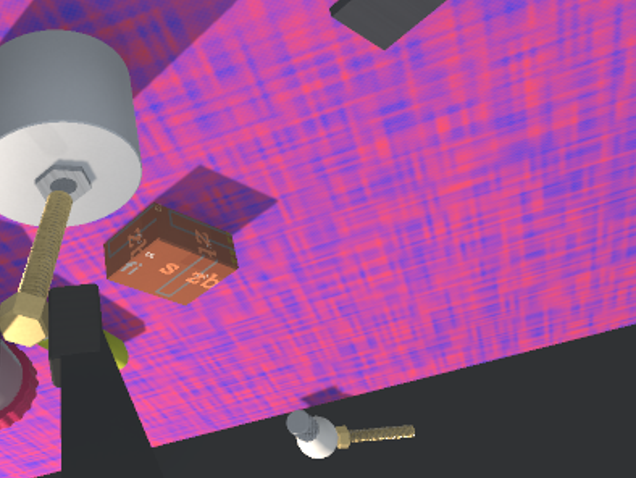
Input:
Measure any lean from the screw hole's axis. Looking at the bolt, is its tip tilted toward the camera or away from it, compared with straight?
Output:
away
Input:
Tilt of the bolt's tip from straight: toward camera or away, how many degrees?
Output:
Away, 13°
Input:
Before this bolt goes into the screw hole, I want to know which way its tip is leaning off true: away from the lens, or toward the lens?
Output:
Away from the lens
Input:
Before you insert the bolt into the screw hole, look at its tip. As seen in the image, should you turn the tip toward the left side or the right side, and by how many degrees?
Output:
The left side, 13 degrees
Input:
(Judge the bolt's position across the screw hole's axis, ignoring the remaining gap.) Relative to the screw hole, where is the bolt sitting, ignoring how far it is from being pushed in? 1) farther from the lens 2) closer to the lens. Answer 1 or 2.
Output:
2
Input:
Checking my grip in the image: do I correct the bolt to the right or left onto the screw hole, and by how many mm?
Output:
Right, 1.0 mm
